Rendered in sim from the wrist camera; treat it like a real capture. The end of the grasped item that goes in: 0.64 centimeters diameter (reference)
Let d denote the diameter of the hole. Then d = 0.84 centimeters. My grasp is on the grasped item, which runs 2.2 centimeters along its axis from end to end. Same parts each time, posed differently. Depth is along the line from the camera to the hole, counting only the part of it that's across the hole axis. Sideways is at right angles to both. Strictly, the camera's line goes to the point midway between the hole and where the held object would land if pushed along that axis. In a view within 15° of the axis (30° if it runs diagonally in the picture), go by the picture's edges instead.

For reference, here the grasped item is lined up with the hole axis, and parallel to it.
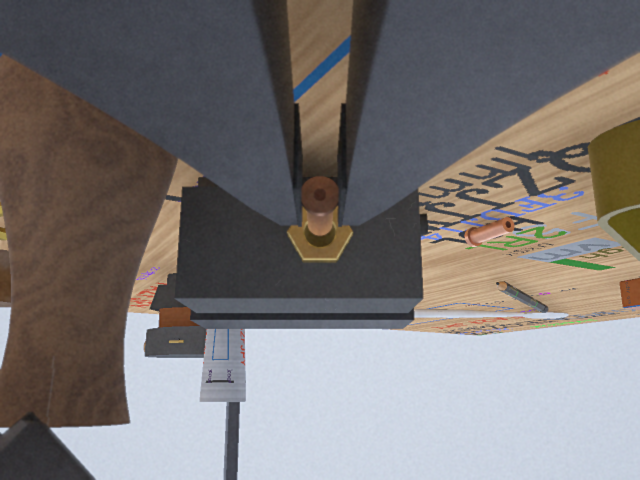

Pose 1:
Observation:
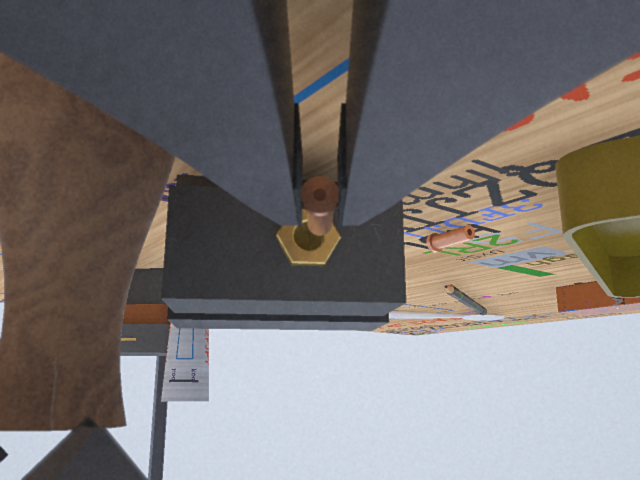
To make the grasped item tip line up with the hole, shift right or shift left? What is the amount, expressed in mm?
1.5 mm left
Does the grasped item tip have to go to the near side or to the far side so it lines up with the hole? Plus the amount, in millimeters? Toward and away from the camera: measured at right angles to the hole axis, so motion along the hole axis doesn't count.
0.9 mm to the near side
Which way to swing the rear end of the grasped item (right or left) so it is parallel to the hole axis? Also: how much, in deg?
6.6° right
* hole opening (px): [308, 235]
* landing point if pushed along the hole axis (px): [315, 234]

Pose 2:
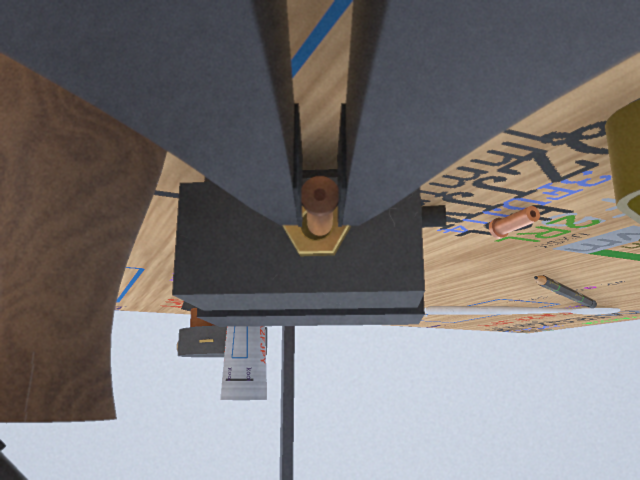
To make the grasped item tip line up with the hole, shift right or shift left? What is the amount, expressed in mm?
1.0 mm left
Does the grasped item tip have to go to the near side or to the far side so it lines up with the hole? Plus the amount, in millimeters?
1.2 mm to the far side
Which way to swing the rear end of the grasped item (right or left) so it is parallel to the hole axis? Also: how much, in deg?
5.2° left
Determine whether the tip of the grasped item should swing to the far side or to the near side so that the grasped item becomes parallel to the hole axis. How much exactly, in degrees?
1.8° to the near side
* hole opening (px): [316, 224]
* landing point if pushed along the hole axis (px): [321, 226]

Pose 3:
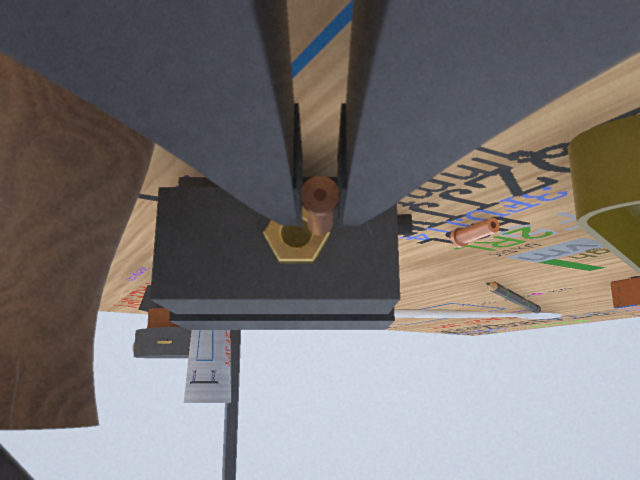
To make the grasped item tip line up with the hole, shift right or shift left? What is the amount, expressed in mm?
6.3 mm left
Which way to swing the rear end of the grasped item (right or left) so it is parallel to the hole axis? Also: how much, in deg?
0.0°
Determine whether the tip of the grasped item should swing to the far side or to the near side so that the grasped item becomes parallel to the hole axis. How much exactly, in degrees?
0.0°
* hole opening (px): [296, 232]
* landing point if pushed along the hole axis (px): [320, 230]

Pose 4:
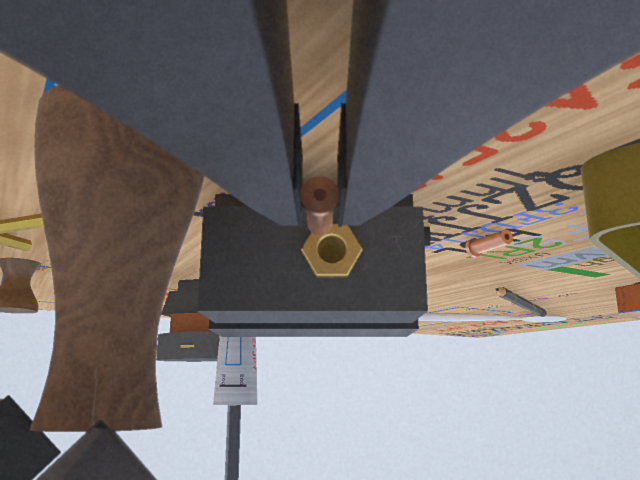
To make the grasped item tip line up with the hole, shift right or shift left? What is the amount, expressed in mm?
3.5 mm right
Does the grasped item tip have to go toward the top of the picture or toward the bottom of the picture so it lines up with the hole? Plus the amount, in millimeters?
1.5 mm down
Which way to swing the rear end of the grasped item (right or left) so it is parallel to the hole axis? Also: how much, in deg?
0.0°
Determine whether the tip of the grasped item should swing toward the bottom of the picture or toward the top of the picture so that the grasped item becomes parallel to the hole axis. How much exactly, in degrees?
0.0°
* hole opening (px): [331, 249]
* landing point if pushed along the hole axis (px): [320, 243]

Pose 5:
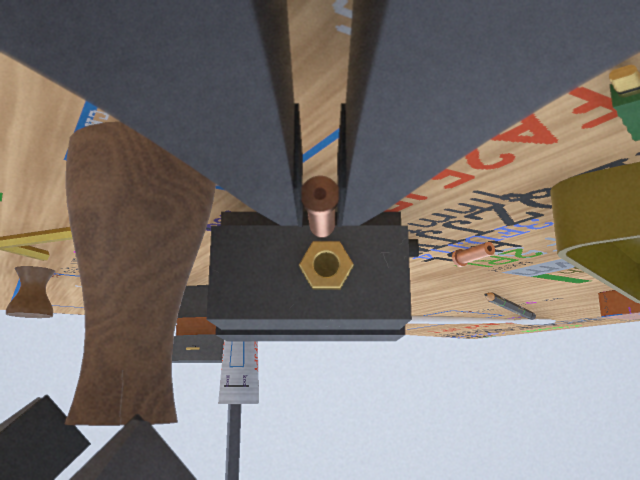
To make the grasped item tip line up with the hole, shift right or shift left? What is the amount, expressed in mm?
1.5 mm right
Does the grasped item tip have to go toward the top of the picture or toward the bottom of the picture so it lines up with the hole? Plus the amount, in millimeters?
0.9 mm down
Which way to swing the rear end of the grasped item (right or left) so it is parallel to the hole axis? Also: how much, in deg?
1.5° right
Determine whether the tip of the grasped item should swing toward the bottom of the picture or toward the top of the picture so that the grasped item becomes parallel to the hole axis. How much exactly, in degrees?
1.6° up
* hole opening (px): [326, 264]
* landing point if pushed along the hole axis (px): [321, 261]

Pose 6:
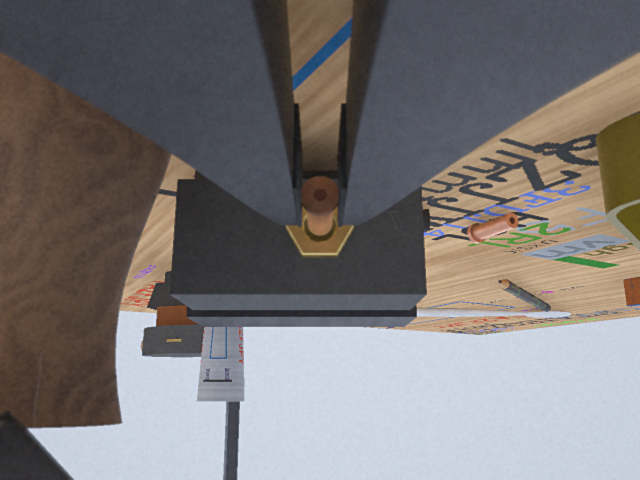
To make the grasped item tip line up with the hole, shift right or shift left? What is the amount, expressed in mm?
0.0 mm
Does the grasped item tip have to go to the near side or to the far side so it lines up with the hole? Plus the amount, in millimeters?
0.2 mm to the far side
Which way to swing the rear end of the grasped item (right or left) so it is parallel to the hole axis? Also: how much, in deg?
0.0°
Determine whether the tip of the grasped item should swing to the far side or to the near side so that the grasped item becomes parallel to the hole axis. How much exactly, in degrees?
0.0°
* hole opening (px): [319, 225]
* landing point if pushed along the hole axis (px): [319, 226]

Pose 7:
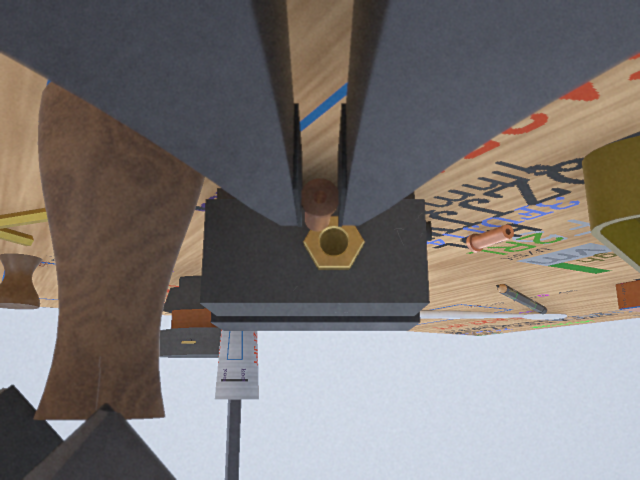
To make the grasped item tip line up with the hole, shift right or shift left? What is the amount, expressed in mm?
4.8 mm right
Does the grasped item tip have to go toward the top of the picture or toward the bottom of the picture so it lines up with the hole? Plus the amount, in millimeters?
0.4 mm down
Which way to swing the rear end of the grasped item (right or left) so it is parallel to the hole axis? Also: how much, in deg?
1.9° left
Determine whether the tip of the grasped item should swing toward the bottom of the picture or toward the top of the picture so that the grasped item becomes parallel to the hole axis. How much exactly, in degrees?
4.3° down
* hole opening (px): [333, 241]
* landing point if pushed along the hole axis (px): [317, 239]
